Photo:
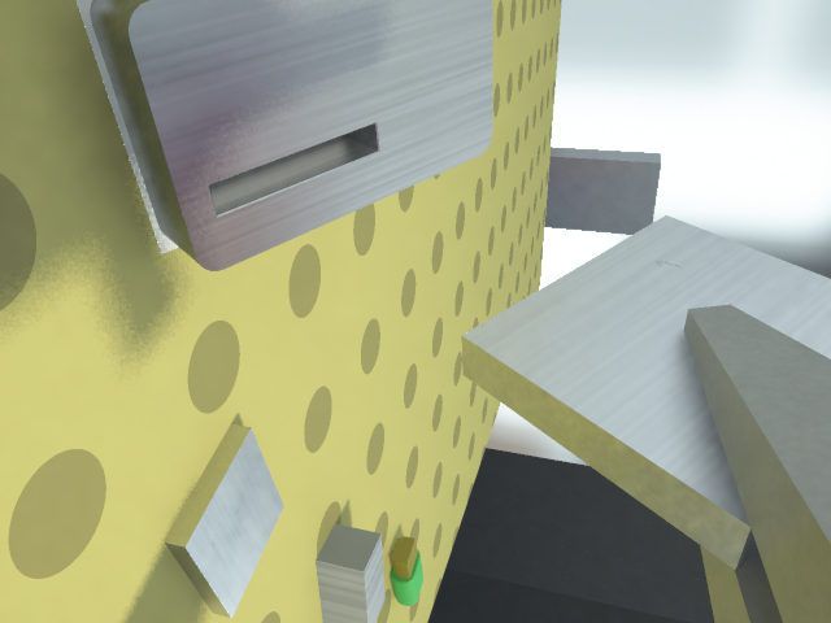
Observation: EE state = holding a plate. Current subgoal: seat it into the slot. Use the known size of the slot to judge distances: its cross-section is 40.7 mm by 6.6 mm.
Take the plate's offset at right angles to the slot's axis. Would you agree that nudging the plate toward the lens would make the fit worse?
Yes
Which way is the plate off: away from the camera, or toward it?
toward
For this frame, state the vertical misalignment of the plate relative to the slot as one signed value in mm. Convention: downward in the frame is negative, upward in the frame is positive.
+3.2 mm
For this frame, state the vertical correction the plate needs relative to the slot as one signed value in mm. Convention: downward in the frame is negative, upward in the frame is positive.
-3.2 mm
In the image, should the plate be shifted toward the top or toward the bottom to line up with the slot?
Toward the bottom
